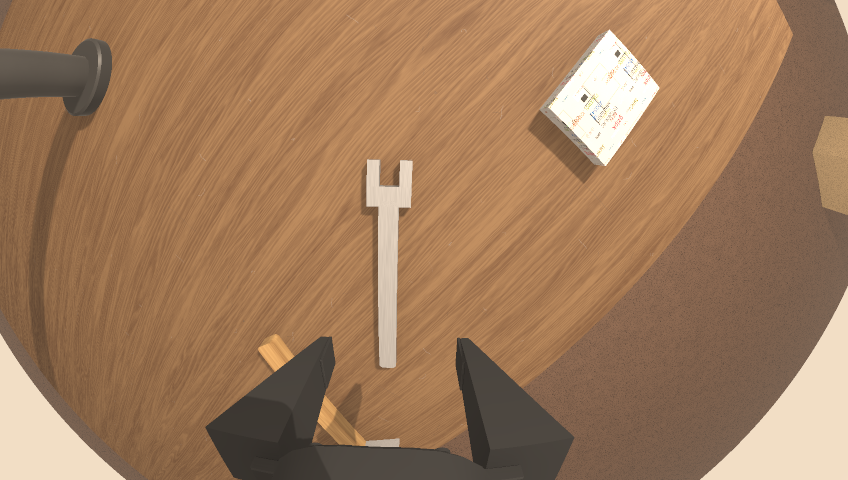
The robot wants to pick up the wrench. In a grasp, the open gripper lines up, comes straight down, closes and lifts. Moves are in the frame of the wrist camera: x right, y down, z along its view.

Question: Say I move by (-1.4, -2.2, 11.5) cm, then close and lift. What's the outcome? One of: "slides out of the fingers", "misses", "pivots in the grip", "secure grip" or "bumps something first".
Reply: secure grip
